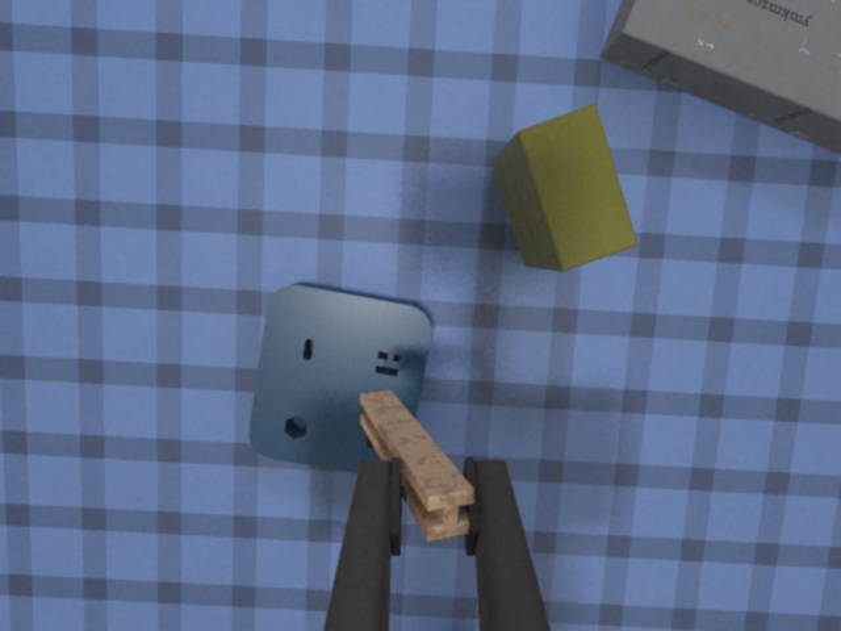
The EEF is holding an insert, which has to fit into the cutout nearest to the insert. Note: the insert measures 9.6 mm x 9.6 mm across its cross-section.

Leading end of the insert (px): (375, 406)
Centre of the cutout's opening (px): (387, 363)
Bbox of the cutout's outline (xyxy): [375, 351, 400, 376]
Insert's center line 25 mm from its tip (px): (398, 438)
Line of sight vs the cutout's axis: 13°
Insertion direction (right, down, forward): [0.00, -0.12, 0.99]
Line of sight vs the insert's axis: 25°
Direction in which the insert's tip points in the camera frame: [-0.32, -0.18, 0.93]

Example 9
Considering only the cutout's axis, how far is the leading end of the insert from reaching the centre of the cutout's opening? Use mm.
Hard to tell when looking along the axis: about 48 to 72 mm. A side view would help.
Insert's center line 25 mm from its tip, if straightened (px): (367, 434)
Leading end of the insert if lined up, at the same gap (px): (375, 410)
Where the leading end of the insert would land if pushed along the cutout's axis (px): (388, 360)

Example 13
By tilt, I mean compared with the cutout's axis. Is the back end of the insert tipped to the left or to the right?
right

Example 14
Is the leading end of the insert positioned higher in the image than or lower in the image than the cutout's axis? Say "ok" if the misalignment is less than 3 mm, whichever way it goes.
ok

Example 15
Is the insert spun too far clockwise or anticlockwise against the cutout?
anticlockwise

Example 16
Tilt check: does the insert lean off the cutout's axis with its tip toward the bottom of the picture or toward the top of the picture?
Up

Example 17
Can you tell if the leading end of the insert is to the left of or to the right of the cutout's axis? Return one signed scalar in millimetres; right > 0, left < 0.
0
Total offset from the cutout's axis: 1 mm
